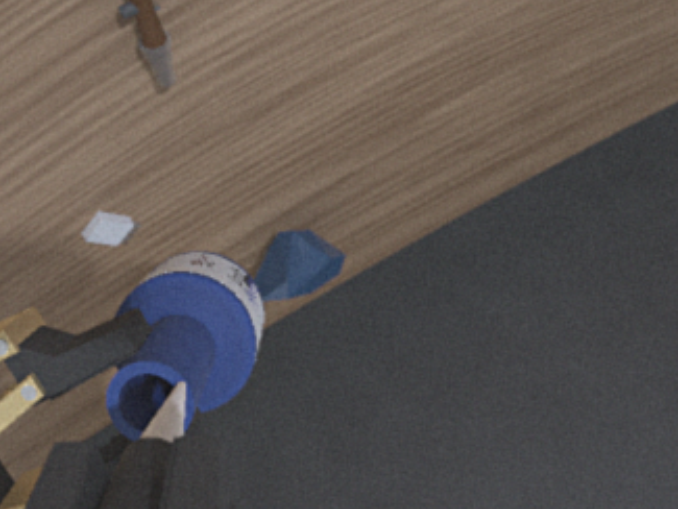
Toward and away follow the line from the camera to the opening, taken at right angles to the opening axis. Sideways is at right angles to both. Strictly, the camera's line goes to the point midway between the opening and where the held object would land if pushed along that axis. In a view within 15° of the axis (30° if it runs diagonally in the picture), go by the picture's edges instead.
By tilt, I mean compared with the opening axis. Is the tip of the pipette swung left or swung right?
It's swung left.
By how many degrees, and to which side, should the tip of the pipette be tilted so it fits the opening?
2° to the right
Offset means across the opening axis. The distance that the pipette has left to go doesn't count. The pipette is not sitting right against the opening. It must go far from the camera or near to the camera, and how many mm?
Far from the camera, by 9.3 mm.
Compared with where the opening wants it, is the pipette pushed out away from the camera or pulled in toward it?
Pulled in
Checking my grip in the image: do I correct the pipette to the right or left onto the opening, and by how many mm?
Left, 5.3 mm
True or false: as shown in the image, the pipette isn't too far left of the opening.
True
